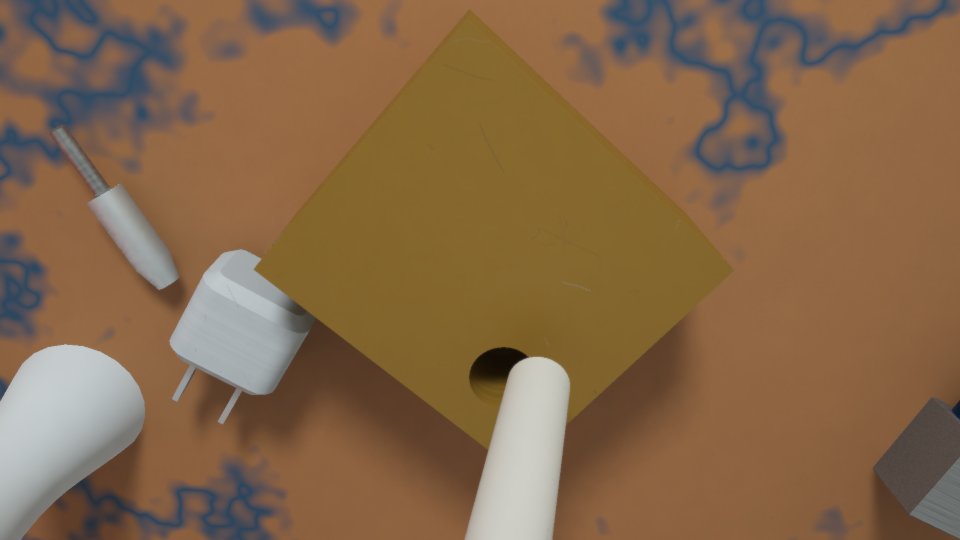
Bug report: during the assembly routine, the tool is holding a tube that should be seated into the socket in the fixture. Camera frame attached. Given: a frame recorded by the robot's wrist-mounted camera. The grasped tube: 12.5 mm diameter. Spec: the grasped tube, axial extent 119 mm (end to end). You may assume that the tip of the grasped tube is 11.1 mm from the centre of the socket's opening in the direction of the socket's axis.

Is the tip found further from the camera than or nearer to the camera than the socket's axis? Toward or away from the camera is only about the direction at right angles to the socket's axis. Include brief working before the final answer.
Tip at x=538, y=384, socket at x=503, y=377
Gap along the axis ≈ 11.1 mm
Pushed straight in, it lands at x=535, y=358
Its miss has a component of 15.7 px nearer to the camera
Scale that way ≈ 4.17 px/mm
Offset = 15.7 / 4.17 = 3.8 mm
So: Nearer
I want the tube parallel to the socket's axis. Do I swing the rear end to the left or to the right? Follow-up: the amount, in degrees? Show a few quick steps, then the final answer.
Tip at x=538, y=384
30 mm back along its center line: x=520, y=477
If it were straight, that would be at x=551, y=476
The difference has a component of 30.7 px to the left
At about 6.14 px/mm, that's 30.7 / 6.14 = 5.0 mm
Its rear end leans asin(5.0 / 30) = 10° that way, so its tip points to the right
So: 10 degrees right
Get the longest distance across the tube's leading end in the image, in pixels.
63
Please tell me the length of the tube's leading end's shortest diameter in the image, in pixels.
54
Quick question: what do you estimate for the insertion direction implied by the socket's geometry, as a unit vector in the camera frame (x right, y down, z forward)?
[0.00, -0.36, 0.93]
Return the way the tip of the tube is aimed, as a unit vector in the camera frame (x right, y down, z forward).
[0.17, -0.37, 0.92]
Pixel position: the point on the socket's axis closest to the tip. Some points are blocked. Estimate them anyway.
x=504, y=404
